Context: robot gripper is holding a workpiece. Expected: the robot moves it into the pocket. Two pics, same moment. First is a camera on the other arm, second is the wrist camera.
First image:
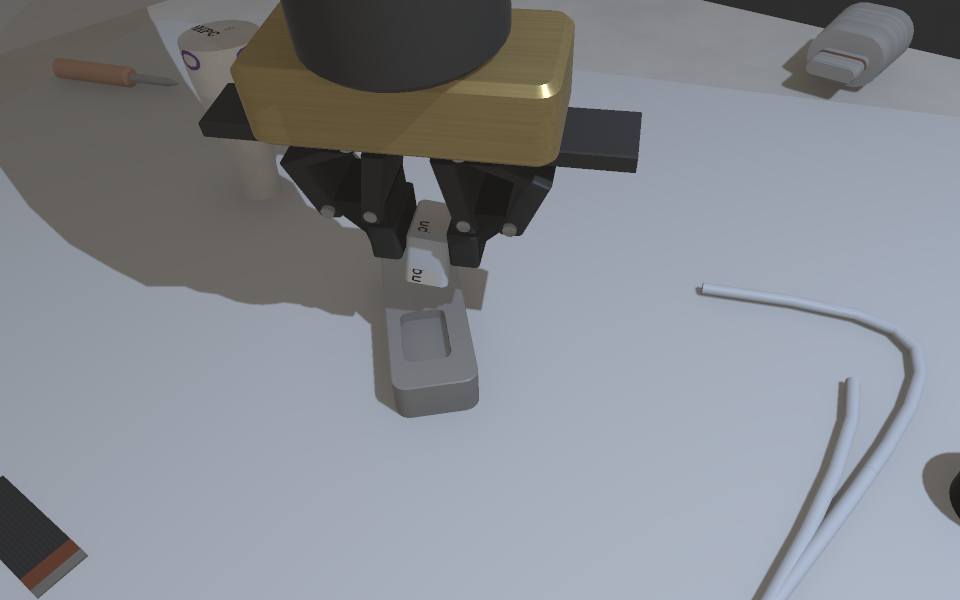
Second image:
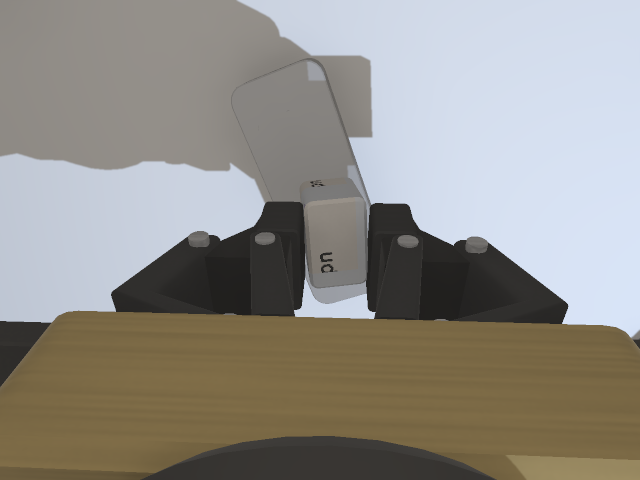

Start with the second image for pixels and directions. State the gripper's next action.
Swing the workpiece's rear end 8 degrees to the left, pivoting on its leading end. Turn it 16 degrees anticlockwise, as seen from its rear end. Shift the workpiece 1 mm to the right and 17 mm away from the viewer. Then slide it straight in.
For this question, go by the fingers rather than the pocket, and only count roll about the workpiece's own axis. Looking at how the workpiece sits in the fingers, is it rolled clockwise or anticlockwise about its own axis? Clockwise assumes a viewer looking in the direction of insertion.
Anticlockwise
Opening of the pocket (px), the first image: (424, 334)
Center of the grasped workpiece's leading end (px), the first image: (431, 264)
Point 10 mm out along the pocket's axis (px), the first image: (422, 315)
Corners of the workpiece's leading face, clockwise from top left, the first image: (418, 242), (454, 249), (444, 288), (405, 281)
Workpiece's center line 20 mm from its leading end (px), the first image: (434, 222)
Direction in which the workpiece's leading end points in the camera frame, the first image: [-0.12, 0.72, 0.68]
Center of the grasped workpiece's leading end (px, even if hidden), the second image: (328, 218)
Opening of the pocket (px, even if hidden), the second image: (330, 240)
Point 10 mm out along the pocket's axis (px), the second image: (329, 252)
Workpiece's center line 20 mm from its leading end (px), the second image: (337, 244)
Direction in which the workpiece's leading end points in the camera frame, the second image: [-0.10, -0.39, 0.92]
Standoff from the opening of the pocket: 21 mm
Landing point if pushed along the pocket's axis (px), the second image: (329, 196)
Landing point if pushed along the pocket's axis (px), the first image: (435, 305)
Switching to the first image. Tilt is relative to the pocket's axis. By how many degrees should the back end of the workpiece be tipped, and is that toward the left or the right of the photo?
8°, toward the left.
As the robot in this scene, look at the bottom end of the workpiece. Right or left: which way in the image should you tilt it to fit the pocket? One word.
right
